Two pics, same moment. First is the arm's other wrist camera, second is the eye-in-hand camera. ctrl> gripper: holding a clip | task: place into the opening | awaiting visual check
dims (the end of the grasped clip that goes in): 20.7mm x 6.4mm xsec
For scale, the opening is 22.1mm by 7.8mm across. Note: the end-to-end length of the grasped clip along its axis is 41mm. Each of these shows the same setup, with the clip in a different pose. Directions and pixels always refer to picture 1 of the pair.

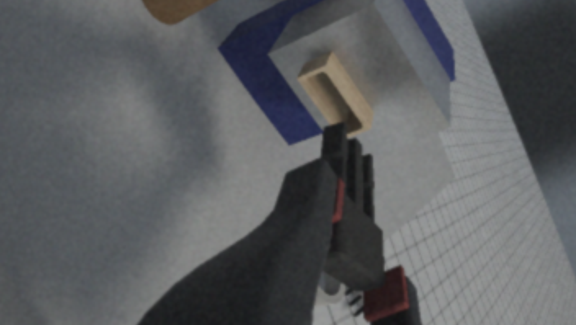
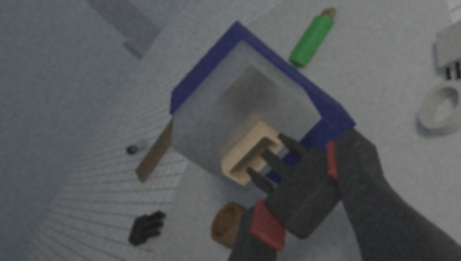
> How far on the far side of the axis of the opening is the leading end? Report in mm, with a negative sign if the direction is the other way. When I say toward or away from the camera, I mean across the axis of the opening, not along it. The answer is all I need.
+5

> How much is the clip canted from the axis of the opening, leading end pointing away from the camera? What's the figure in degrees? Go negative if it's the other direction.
-12
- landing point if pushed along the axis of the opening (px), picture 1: (353, 123)
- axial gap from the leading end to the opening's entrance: 9 mm

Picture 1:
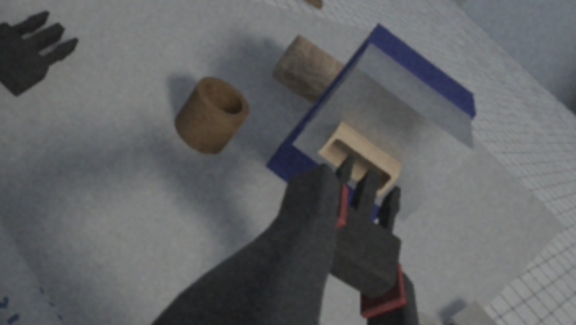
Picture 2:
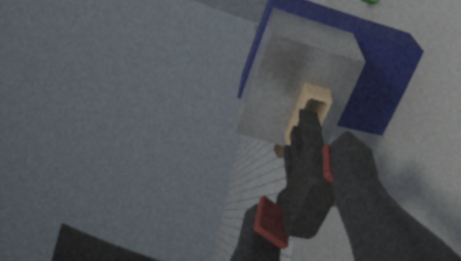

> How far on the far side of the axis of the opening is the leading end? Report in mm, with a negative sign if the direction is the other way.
-4

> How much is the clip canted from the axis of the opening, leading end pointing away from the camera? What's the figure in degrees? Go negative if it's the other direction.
-2
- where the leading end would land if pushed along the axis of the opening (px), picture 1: (374, 160)
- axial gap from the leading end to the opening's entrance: 11 mm

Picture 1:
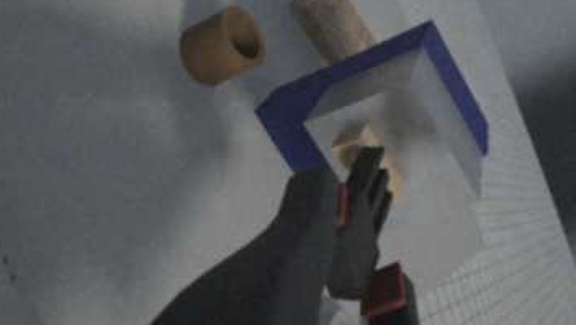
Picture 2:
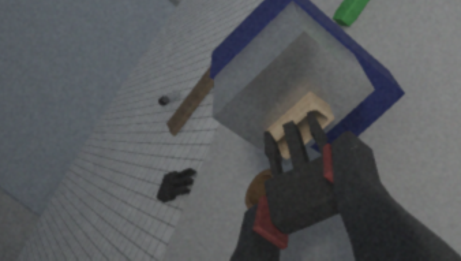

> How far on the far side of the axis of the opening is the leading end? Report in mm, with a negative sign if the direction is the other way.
-3

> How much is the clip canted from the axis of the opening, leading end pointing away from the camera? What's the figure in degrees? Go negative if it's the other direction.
-2
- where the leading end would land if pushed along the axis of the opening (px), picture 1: (378, 171)
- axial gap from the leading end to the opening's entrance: 0 mm

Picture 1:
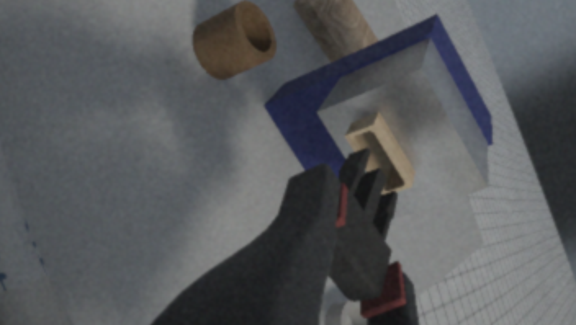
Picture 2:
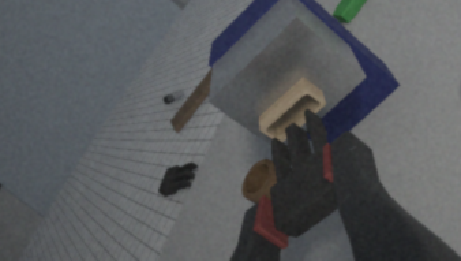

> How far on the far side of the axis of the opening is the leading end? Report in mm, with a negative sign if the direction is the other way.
0

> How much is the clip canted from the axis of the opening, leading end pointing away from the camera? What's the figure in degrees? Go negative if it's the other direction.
0
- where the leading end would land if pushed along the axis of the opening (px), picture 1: (378, 162)
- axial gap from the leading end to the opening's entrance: 7 mm
